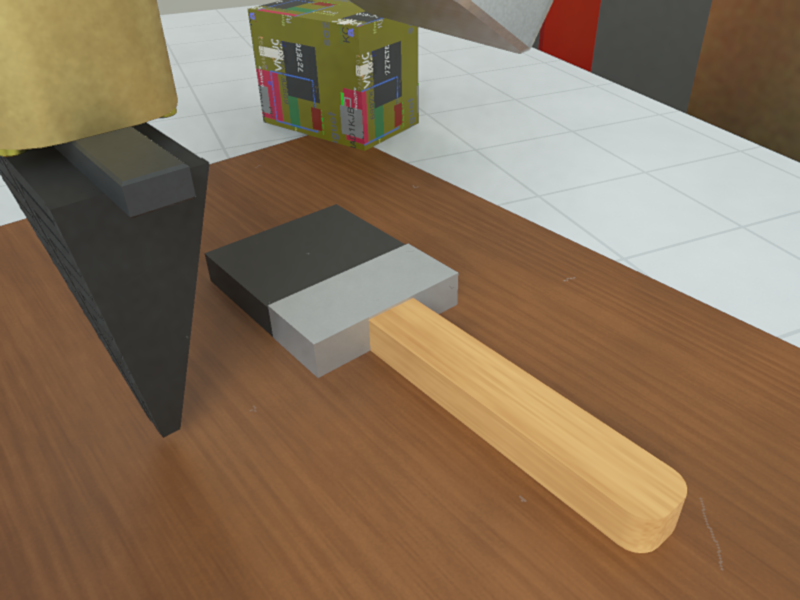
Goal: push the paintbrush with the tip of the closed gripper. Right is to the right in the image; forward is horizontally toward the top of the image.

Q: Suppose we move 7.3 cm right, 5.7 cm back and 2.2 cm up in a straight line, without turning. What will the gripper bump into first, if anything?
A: Nothing
